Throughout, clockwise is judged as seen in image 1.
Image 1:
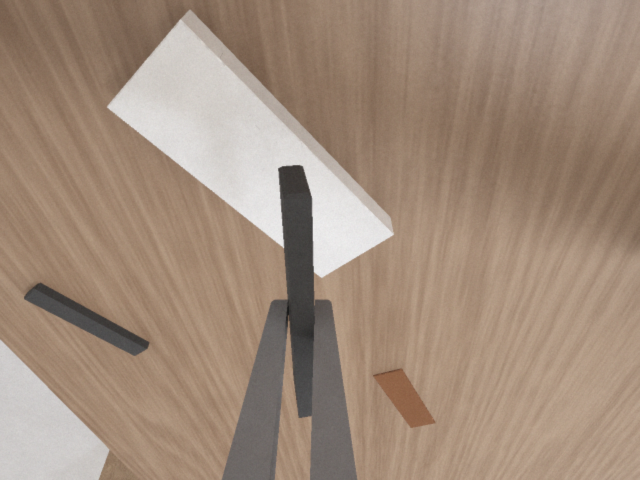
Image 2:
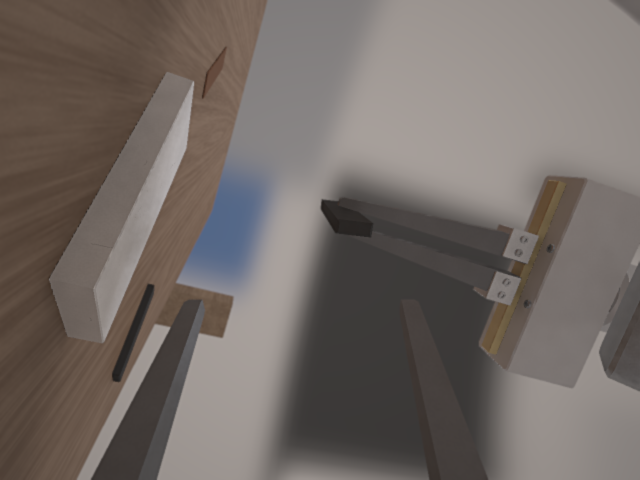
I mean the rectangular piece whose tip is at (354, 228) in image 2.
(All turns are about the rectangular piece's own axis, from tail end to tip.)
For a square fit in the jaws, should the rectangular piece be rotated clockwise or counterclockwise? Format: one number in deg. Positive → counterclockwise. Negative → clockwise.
-10
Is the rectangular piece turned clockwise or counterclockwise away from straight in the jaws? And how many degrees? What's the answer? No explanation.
10 deg counterclockwise
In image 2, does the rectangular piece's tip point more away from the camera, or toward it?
Toward
